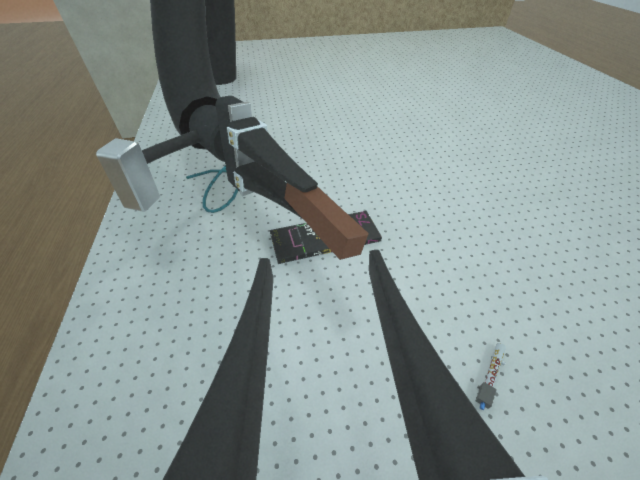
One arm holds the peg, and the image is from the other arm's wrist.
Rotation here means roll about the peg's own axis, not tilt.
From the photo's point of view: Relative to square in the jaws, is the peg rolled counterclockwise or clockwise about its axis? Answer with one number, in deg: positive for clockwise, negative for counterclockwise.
10

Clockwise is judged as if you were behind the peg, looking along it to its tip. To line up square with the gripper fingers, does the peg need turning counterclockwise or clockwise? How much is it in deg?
clockwise, 10°
